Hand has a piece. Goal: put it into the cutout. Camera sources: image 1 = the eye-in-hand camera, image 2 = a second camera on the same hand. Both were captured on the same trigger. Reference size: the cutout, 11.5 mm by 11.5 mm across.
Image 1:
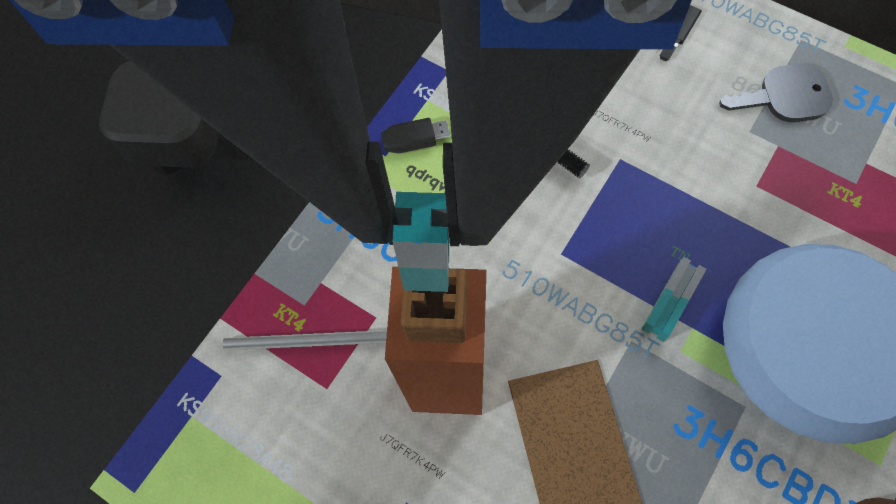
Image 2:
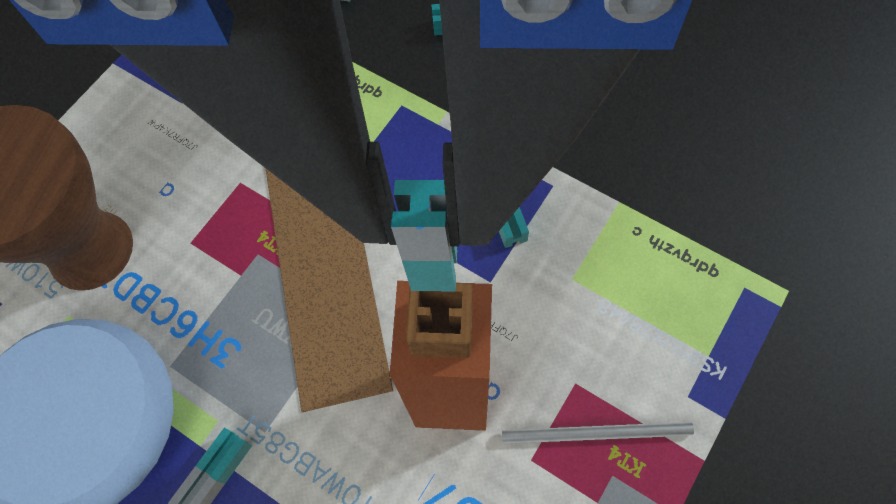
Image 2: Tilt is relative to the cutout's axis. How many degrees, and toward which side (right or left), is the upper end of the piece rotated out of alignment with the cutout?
1.5° to the left
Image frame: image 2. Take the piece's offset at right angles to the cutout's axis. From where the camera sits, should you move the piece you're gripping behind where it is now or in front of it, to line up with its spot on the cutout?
In front
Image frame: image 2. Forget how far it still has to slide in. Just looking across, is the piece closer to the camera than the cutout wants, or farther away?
farther away
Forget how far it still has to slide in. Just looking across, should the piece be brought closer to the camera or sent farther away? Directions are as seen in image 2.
closer
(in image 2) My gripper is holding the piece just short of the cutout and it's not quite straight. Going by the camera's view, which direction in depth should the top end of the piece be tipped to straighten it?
Toward the camera
